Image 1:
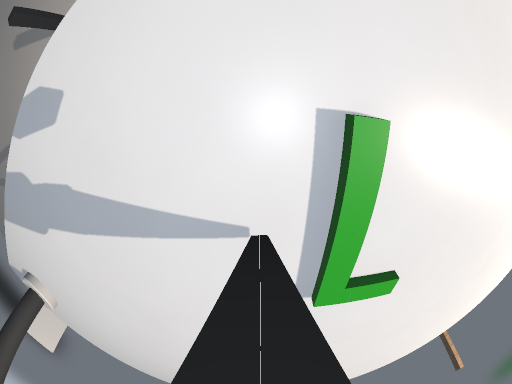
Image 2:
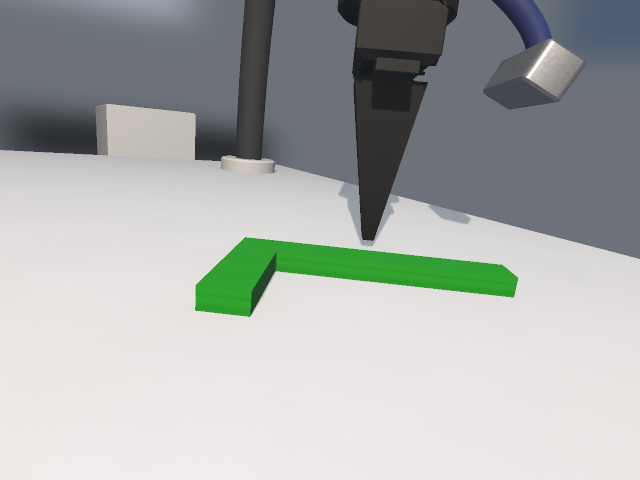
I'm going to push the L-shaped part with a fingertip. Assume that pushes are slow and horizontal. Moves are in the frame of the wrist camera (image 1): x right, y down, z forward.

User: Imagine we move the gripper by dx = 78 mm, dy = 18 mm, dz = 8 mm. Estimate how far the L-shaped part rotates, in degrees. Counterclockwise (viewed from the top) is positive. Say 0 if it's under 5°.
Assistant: 0
